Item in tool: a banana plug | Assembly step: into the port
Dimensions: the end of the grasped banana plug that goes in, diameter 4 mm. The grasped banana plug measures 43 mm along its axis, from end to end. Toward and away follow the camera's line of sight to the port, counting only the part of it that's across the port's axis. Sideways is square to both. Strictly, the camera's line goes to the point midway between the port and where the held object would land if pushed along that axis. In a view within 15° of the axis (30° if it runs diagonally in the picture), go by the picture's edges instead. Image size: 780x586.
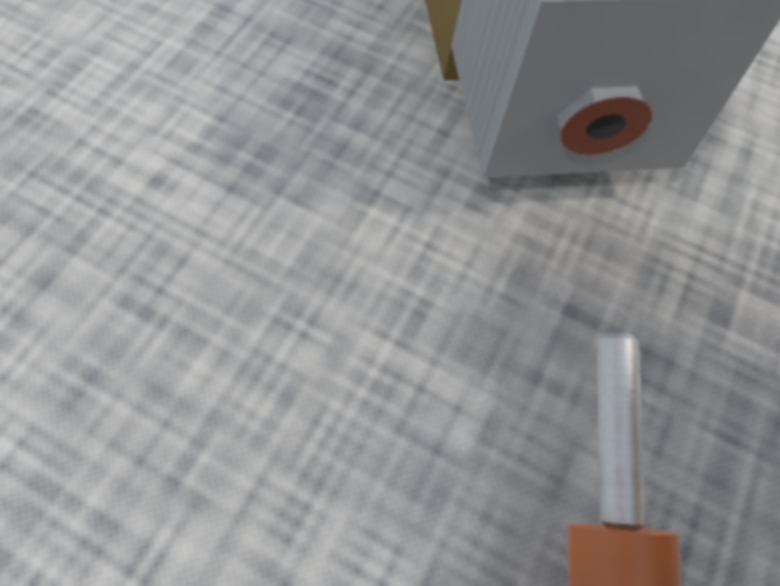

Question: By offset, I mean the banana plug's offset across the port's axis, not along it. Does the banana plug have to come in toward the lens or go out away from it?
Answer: out
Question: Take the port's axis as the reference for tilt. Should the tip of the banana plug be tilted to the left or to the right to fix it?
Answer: The tip should be tilted to the left.
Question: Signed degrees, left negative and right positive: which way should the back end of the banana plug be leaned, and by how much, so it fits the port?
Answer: +16°
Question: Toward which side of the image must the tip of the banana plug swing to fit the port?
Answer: Left
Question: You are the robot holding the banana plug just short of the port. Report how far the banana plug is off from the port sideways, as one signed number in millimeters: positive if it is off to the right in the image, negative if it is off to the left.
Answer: -6 mm
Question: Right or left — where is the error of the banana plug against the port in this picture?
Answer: Left
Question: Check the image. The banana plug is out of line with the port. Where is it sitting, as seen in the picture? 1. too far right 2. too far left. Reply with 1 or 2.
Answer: 2
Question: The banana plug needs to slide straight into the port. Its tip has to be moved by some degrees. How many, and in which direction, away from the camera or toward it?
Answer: 12 degrees, away from the camera.
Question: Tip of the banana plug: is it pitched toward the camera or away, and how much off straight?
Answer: Toward, 12°
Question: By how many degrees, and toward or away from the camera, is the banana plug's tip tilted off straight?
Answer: 12 degrees, toward the camera.
